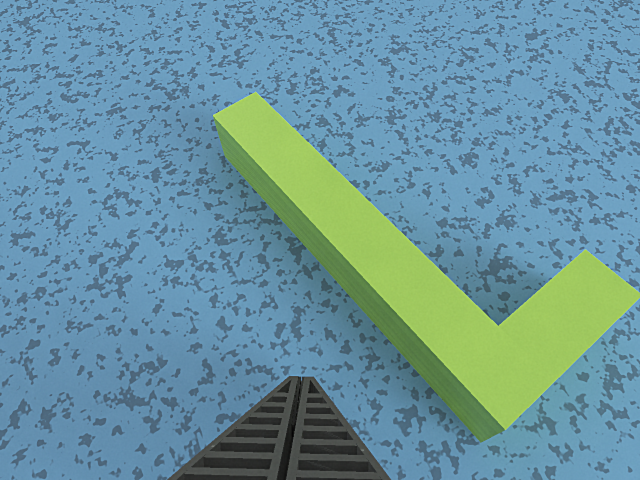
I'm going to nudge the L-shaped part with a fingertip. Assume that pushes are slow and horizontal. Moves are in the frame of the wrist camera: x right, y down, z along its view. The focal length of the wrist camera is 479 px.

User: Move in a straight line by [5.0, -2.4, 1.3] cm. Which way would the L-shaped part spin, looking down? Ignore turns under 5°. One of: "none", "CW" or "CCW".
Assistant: CCW

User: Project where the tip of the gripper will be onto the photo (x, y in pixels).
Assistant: [457, 303]

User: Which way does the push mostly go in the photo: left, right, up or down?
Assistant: right

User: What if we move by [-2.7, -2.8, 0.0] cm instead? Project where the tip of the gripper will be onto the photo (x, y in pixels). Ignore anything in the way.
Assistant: [210, 294]

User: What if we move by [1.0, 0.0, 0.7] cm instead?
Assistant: [333, 382]

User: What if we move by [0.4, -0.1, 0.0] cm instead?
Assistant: [315, 386]
